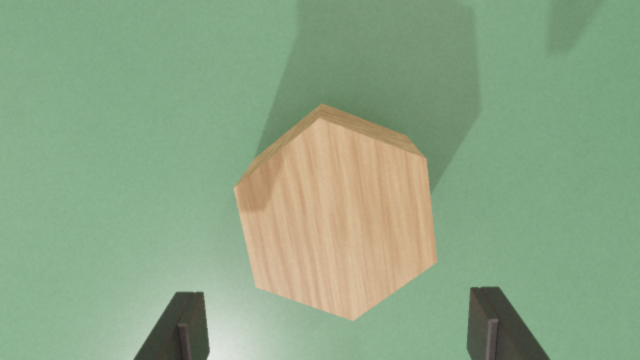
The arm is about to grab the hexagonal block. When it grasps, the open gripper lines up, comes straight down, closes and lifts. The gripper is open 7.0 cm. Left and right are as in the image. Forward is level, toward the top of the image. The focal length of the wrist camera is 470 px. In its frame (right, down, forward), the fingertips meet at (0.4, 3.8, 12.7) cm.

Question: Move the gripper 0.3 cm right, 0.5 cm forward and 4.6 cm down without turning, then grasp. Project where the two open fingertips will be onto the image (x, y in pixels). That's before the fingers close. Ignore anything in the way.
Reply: (246, 238) and (440, 234)

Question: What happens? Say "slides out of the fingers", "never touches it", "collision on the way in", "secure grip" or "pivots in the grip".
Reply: secure grip
